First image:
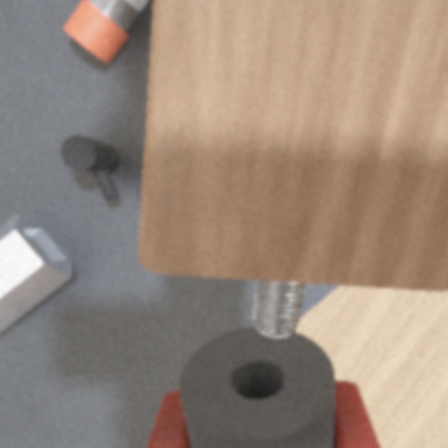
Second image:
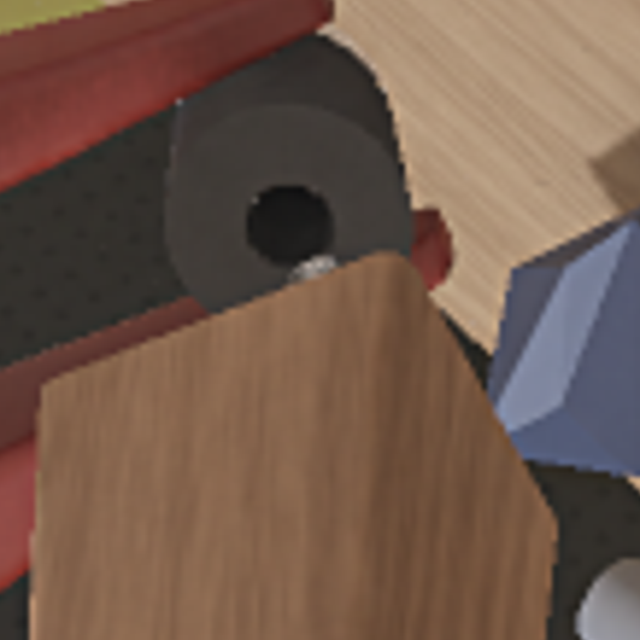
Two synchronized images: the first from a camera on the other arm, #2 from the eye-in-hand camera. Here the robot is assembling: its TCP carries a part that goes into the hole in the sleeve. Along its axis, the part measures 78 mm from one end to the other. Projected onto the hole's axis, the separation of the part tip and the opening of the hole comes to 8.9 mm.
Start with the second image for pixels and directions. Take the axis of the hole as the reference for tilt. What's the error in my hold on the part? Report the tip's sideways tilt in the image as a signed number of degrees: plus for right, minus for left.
5°
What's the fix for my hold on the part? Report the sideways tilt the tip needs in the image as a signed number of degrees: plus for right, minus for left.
-5°
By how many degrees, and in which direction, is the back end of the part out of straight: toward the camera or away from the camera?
11°, away from the camera
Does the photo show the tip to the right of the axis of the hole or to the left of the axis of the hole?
right
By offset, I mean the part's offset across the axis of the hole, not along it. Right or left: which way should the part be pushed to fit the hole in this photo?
It should be pushed to the left.
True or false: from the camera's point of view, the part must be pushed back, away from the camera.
False
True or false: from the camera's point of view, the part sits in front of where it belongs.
False
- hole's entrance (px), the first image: [258, 378]
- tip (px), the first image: [275, 320]
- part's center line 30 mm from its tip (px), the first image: [312, 111]
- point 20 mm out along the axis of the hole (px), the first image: [248, 257]
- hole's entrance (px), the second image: [290, 227]
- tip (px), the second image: [324, 288]
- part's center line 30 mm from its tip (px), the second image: [303, 537]
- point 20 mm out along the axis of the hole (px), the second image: [294, 323]
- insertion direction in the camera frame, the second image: [-0.13, -0.55, 0.82]
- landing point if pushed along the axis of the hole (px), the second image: [320, 247]
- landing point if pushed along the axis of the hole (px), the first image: [278, 369]
